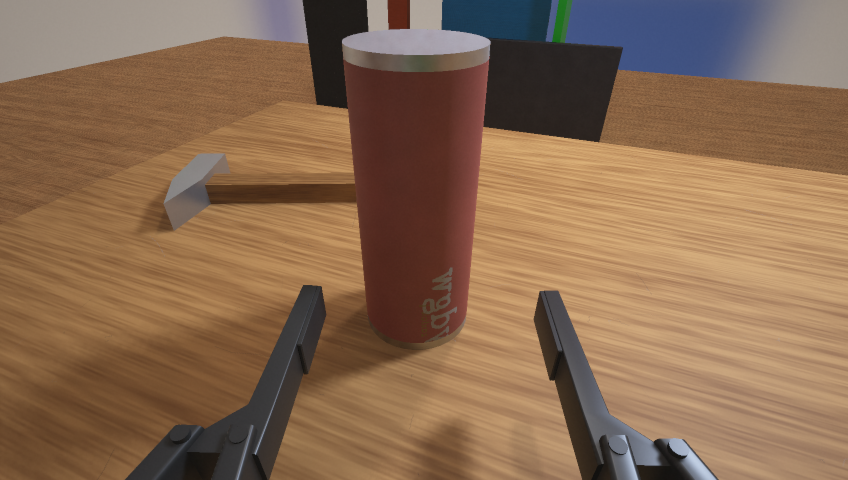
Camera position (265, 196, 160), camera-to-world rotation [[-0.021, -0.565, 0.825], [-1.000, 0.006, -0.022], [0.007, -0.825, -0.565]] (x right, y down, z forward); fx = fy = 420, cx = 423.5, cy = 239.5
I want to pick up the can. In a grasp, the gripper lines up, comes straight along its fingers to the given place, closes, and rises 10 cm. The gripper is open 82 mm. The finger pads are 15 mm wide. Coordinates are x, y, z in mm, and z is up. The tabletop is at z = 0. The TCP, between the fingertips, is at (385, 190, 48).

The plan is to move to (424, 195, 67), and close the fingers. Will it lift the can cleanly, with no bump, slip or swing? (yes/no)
yes

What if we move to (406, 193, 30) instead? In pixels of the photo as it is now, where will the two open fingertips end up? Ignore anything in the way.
(330, 298) and (511, 302)

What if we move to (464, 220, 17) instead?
(302, 248) and (443, 251)
